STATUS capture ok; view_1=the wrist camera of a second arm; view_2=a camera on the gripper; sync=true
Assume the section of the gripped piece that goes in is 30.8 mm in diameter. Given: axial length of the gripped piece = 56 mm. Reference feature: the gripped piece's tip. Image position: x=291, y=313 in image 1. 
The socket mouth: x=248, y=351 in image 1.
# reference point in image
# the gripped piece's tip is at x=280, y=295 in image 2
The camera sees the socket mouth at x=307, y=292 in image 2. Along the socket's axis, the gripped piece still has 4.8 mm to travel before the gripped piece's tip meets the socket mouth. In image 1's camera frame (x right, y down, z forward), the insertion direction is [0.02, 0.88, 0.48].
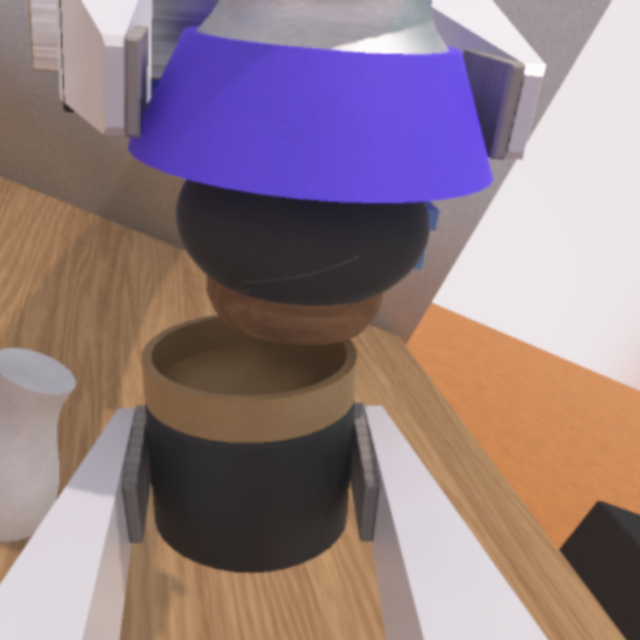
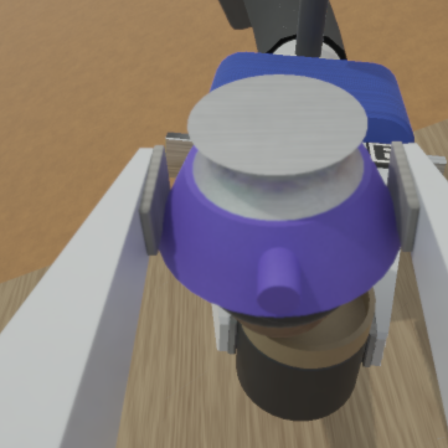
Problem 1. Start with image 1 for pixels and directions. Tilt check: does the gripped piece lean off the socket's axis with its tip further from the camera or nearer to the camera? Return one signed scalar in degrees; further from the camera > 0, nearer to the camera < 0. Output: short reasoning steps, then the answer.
If it were straight, the gripped piece would be seen about 69° from end-on
It's seen about 68° from end-on
Its rear end leans 69 - 68 = 1° nearer to the camera, so its tip points further from the camera
Final answer: 1
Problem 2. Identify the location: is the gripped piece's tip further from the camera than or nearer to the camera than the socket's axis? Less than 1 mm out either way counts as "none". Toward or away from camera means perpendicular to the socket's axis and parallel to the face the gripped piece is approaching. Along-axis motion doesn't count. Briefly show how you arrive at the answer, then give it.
Image 1: tip at x=291, y=313, socket at x=248, y=351
Image 2: tip at x=280, y=295, socket at x=307, y=292
Let g be the gap along the axis, d the offset away from image 1's camera, and s the offset to the right in image 1
s ≈ 7.5 mm
In image 1 it looks 6.7 mm out along the axis: 0.92 g + 0.4 d - 0.01 s = 6.7
In image 2 it looks -1.9 mm out along the axis: 0.64 g - 0.76 d - 0.06 s = -1.9
Solving: g = 4.8 mm, d = 5.9 mm
Final answer: further
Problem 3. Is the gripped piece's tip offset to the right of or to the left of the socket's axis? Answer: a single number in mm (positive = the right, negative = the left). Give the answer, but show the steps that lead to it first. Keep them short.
Tip at x=291, y=313, socket at x=248, y=351
Gap along the axis ≈ 4.8 mm
Pushed straight in, it lands at x=290, y=337
Its miss has a component of 42.0 px to the right
Scale that way ≈ 5.61 px/mm
Offset = 42.0 / 5.61 = 7.5 mm
Final answer: 7.5
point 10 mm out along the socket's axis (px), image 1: x=248, y=296
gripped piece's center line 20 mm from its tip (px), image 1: x=303, y=200
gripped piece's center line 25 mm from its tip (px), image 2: x=278, y=225
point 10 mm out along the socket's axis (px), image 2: x=311, y=267
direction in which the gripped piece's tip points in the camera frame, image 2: [0.03, 0.80, 0.60]
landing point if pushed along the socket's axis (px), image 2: x=278, y=306
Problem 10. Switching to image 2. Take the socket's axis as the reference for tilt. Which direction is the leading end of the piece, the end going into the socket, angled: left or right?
right
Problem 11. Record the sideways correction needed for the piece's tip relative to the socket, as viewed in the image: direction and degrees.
Left, 5°
